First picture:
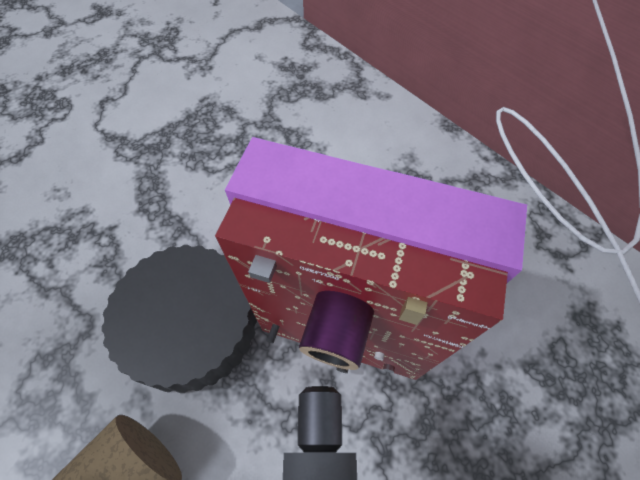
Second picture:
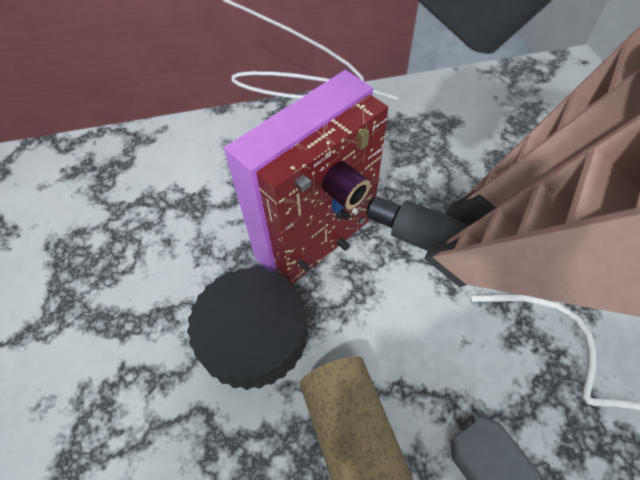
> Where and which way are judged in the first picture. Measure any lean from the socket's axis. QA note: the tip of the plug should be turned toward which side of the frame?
Right

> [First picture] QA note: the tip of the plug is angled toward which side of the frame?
Left

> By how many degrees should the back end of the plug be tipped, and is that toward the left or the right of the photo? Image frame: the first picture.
18°, toward the left.

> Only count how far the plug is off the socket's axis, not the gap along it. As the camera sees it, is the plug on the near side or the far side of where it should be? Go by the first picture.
the far side

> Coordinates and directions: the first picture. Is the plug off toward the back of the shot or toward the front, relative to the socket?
Toward the back

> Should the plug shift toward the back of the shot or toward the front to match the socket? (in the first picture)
Toward the front
